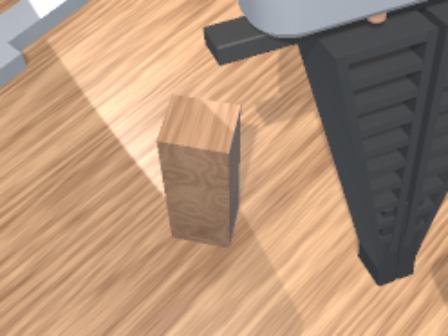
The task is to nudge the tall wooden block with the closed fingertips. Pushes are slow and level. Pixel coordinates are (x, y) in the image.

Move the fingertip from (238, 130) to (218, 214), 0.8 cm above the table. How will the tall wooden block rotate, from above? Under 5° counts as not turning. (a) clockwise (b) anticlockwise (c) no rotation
a
